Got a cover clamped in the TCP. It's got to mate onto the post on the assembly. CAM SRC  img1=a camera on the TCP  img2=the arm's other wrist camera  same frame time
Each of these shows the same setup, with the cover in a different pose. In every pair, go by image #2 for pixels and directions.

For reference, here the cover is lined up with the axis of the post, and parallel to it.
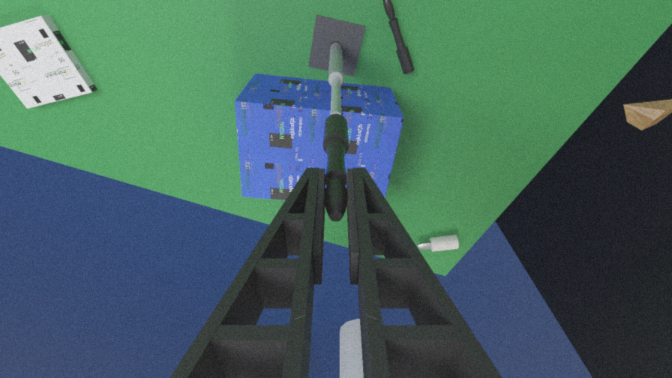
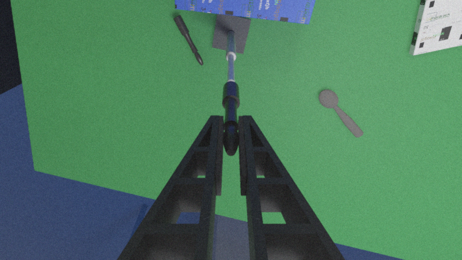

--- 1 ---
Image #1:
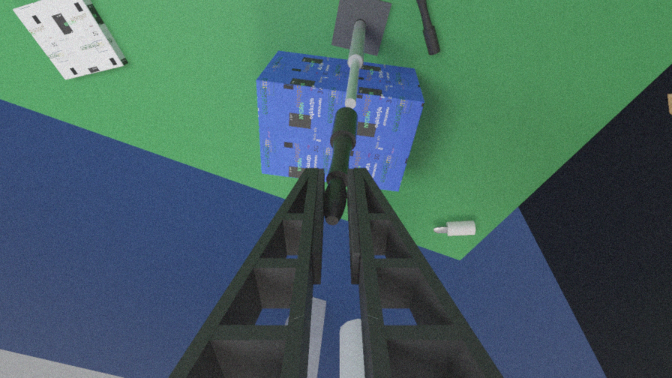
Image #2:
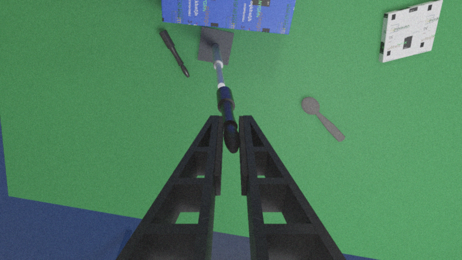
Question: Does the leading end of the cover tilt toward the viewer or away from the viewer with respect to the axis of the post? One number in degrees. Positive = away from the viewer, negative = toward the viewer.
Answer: 0
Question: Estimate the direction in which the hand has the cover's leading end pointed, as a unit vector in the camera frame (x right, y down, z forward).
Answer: [-0.09, -0.50, 0.86]
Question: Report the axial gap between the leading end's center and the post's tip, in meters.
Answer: 0.0160 m

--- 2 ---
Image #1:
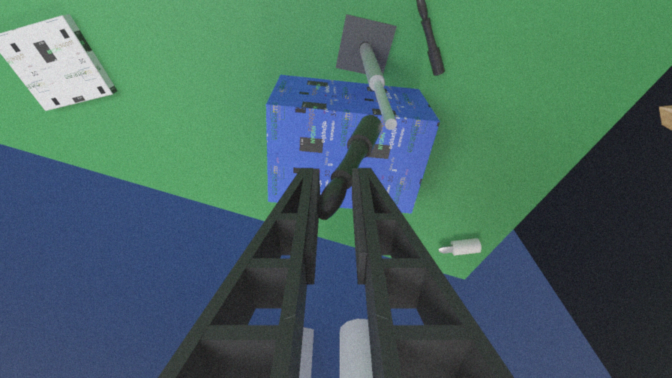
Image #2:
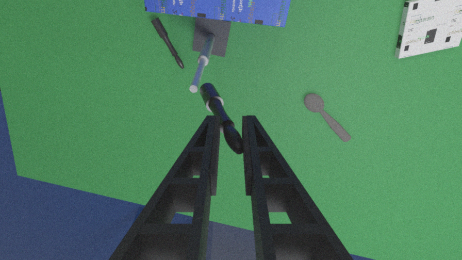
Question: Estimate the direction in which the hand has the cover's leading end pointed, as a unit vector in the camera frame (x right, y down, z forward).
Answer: [-0.30, -0.54, 0.79]
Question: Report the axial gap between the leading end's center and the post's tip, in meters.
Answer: 0.0018 m

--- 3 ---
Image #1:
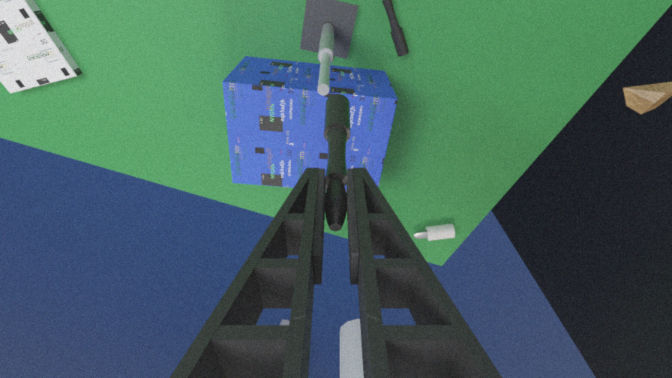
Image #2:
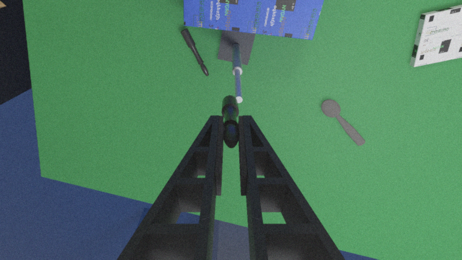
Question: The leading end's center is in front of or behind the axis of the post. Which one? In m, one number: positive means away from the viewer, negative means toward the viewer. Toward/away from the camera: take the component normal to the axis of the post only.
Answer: -0.0034
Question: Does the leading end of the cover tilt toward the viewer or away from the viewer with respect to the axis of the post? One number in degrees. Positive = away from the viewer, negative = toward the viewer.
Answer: 12
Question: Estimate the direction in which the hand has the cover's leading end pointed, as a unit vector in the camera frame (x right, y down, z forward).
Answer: [-0.01, -0.38, 0.93]
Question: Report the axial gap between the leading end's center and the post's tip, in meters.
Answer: 0.0114 m
